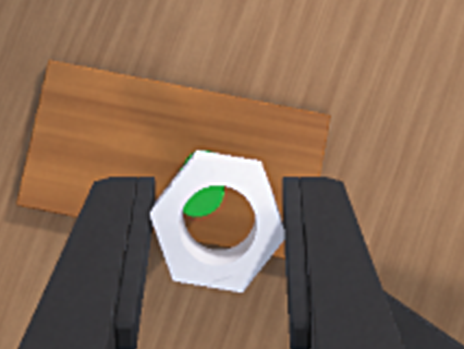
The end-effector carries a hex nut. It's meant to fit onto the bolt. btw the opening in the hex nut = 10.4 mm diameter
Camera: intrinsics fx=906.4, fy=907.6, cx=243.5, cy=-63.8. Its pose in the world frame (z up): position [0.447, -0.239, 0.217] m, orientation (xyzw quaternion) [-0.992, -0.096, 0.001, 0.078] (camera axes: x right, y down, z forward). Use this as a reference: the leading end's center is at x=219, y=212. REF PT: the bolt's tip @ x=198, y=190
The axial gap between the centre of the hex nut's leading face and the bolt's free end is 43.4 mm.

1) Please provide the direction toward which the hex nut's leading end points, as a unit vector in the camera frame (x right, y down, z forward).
[0.00, 0.11, 0.99]
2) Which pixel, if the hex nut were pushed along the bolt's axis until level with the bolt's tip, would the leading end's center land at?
x=222, y=179
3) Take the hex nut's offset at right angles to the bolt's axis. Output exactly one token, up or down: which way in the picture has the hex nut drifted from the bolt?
up
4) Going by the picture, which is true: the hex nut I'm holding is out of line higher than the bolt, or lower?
higher
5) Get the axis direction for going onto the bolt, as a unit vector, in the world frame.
[0.00, 0.00, -1.00]
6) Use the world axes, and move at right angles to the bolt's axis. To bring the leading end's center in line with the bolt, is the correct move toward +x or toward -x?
-x
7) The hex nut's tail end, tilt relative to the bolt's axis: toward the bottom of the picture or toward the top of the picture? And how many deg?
Down, 3°
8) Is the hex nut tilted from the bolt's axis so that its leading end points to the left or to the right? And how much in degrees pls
Right, 1°
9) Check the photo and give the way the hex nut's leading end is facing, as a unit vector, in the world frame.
[0.00, 0.05, -1.00]
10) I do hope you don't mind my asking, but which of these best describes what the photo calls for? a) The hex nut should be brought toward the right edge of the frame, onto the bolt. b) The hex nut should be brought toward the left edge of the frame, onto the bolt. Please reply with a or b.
b
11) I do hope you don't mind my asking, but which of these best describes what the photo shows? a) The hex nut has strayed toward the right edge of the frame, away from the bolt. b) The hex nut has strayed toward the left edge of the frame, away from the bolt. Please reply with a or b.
a
